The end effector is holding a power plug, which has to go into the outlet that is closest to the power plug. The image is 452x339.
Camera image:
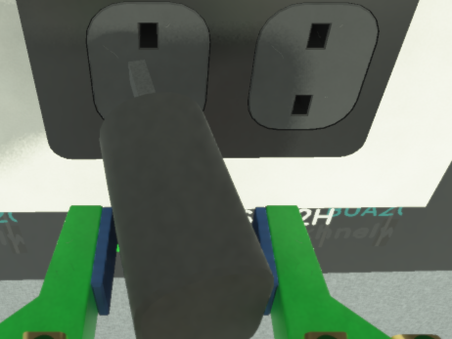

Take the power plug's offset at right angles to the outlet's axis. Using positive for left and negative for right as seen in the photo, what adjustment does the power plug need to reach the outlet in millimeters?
-2.5 mm
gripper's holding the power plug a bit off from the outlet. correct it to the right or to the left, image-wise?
to the right
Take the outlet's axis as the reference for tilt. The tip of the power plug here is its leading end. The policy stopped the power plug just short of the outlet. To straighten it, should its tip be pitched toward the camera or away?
Its tip should be pitched away from the camera.
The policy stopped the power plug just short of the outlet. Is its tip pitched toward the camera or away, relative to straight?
Its tip is pitched toward the camera.
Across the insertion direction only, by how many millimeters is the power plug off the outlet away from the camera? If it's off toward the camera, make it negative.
+4.3 mm
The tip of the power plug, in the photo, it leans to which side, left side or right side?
left
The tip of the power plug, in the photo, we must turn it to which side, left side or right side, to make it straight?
right
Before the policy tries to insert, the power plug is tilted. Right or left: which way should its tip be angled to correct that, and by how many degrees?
Right, 13 degrees
